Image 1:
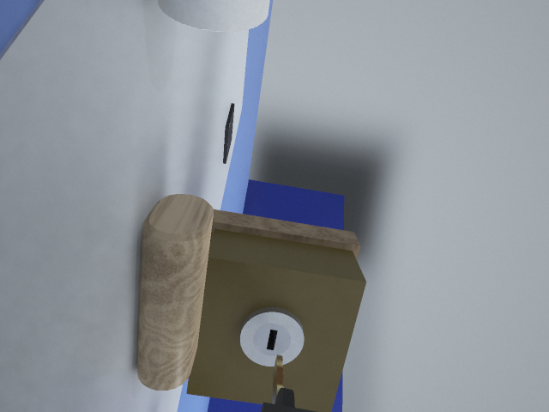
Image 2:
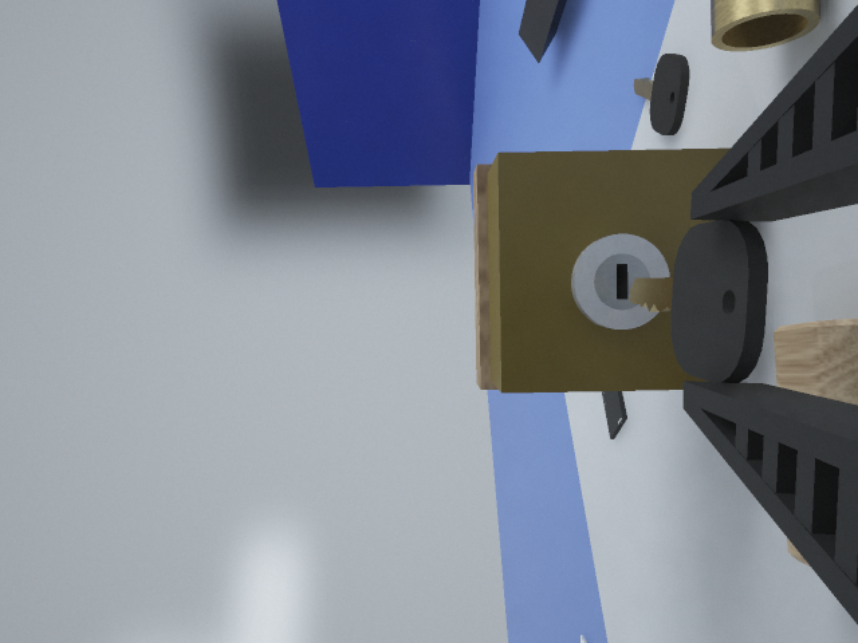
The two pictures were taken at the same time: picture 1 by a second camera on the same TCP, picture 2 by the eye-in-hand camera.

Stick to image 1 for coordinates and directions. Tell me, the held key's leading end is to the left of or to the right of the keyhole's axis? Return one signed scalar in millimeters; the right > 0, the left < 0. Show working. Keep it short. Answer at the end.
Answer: Tip at (278,358), keyhole at (272,339)
Gap along the axis ≈ 14.2 mm
Pushed straight in, it lands at (278,332)
Its miss has a component of 6.4 px to the right
Scale that way ≈ 2.7 px/mm
Offset = 6.4 / 2.7 = 2.4 mm
Answer: 2.4
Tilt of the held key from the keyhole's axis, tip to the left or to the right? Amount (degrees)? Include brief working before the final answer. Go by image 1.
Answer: Tip at (278,358)
20 mm back along its center line: (278,402)
If it were straight, that would be at (279,404)
The difference has a component of 1.7 px to the left
At about 3.47 px/mm, that's 1.7 / 3.47 = 0.5 mm
Its tail end leans asin(0.5 / 20) = 1° that way, so its tip points to the right
Answer: Right, 1 deg
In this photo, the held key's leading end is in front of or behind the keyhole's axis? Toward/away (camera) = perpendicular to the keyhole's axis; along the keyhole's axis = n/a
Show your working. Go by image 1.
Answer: Image 1: tip at (278,358), keyhole at (272,339)
Image 2: tip at (634,295), keyhole at (622,281)
Let g be the gap along the axis, d the offset away from image 1's camera, and s the offset to the right in image 1
s ≈ 2.4 mm
In image 1 it looks 5.8 mm out along the axis: 0.59 g + 0.81 d - 0.01 s = 5.8
In image 2 it looks 3.4 mm across the axis (down is positive): -0.99 d + 0.11 s = 3.4
Solving: g = 14.2 mm, d = -3.2 mm
Answer: In front
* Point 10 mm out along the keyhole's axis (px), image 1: (271,357)
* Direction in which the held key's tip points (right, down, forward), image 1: [0.02, -0.27, 0.96]
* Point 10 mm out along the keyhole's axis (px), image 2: (635,280)
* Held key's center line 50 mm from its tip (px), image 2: (756,304)
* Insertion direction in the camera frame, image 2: [0.00, -0.03, 1.00]
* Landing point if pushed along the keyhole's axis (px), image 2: (615,296)
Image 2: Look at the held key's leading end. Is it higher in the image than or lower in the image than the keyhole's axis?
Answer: Lower
